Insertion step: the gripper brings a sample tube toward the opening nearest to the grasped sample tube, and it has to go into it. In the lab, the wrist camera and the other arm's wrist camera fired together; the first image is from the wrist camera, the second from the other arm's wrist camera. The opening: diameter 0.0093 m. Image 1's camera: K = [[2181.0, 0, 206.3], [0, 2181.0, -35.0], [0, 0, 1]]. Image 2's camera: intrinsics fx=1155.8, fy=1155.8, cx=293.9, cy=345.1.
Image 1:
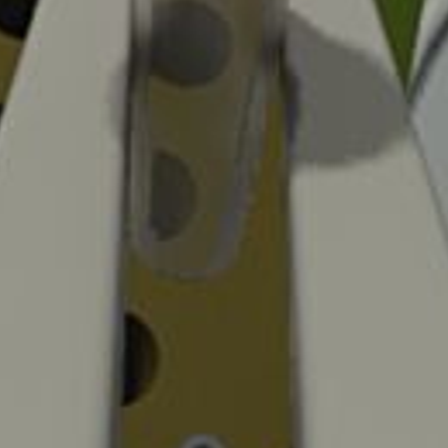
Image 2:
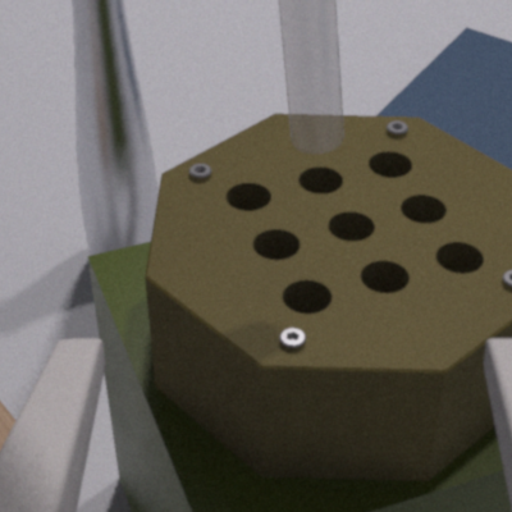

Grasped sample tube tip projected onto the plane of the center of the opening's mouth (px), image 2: (311, 294)
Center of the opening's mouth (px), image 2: (307, 296)
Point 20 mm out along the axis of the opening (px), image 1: (150, 294)
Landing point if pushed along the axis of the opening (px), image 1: (108, 345)
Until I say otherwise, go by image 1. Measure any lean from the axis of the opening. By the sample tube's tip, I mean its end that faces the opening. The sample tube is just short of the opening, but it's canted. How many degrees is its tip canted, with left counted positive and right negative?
-10°
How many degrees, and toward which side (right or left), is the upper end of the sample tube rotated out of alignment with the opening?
10° to the left
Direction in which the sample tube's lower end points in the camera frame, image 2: [0.08, 0.79, 0.61]
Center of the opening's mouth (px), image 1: (108, 357)
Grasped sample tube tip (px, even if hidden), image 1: (185, 228)
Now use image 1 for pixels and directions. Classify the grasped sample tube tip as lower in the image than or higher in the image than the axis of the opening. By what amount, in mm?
Higher, 1.0 mm
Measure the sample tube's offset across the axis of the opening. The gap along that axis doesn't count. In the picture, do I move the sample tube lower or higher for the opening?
Move it lower in the picture.
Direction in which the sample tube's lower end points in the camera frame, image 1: [-0.04, 0.42, 0.91]
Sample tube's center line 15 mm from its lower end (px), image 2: (311, 56)
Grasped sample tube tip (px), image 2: (318, 142)
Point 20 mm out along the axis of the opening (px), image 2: (310, 212)
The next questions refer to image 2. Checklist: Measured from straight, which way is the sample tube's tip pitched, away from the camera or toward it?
The tip is pitched 8° toward the camera.
